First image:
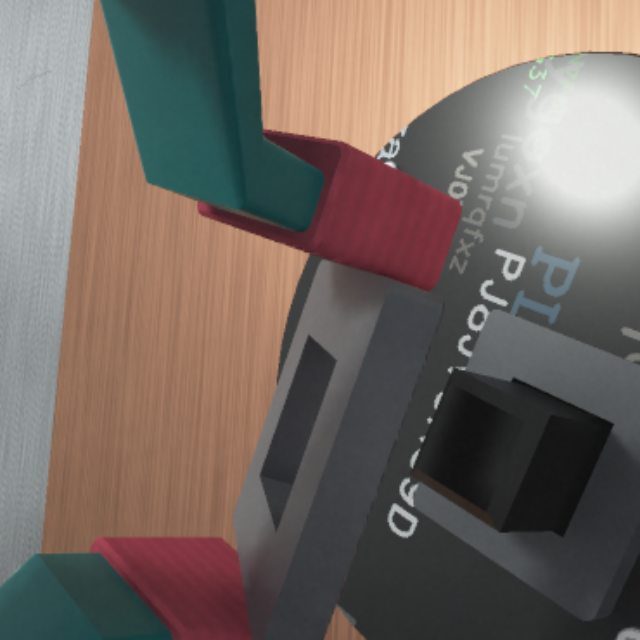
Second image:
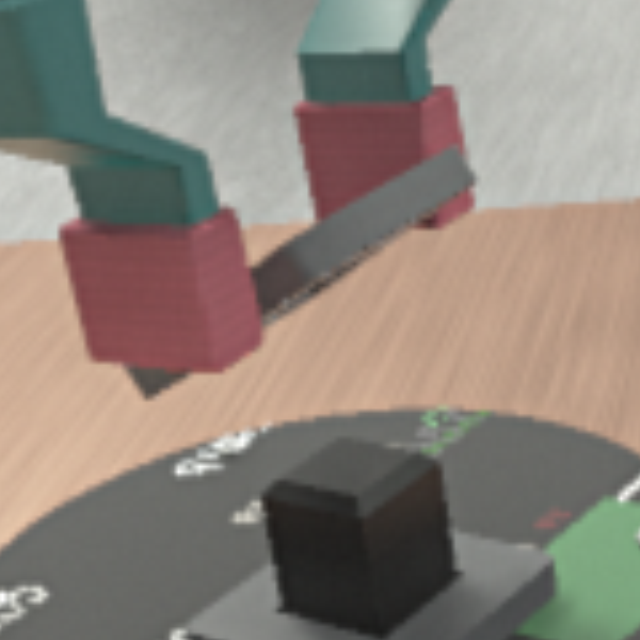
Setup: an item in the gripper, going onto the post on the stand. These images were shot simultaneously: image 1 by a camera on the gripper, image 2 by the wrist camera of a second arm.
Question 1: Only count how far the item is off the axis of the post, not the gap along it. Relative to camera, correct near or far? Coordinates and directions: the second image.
Far
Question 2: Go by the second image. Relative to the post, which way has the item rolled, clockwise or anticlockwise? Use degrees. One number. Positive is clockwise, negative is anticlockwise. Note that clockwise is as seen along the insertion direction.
-3
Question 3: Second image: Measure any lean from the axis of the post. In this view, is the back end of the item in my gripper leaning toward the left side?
Yes
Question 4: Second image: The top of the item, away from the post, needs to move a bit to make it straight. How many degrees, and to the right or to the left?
24° to the right
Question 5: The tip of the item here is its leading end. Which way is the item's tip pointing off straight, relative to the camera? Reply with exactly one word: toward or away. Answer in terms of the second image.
toward
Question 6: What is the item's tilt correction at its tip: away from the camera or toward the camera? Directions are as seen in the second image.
The tip needs 23° away from the camera.
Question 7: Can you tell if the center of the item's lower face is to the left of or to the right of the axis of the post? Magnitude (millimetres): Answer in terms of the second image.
left, 0.6 mm
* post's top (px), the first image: (467, 445)
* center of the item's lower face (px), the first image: (340, 438)
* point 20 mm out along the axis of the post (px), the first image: (373, 434)
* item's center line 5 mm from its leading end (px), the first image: (299, 426)
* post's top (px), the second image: (348, 465)
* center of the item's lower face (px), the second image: (313, 291)
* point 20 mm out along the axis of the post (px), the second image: (324, 327)
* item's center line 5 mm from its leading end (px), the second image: (291, 259)
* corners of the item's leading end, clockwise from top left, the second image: (141, 406), (313, 281), (484, 177), (313, 299)
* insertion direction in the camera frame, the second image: [0.15, 0.92, 0.37]
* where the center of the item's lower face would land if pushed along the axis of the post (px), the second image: (344, 468)
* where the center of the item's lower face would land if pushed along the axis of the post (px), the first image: (465, 452)
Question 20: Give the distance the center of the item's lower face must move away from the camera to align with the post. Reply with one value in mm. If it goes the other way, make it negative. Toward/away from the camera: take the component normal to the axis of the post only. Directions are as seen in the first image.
-0.3
